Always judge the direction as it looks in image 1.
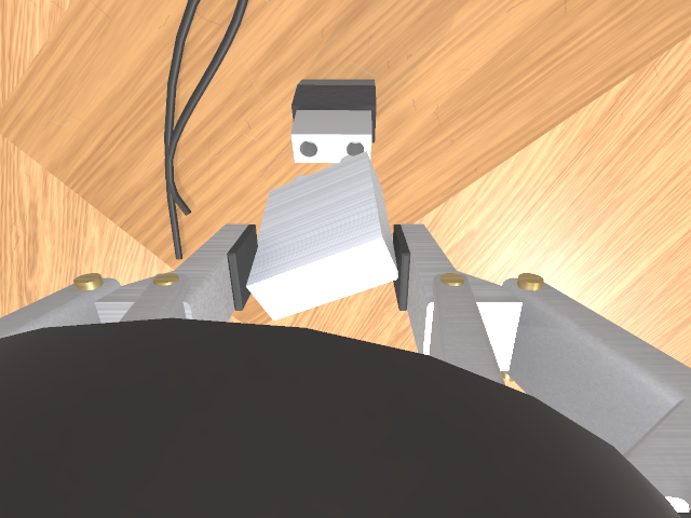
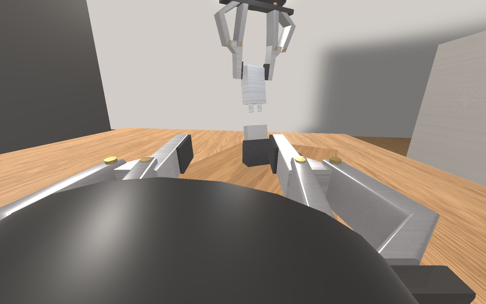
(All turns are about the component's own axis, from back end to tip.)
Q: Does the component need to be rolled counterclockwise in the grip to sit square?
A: no
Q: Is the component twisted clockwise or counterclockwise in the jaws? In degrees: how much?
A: counterclockwise, 23°
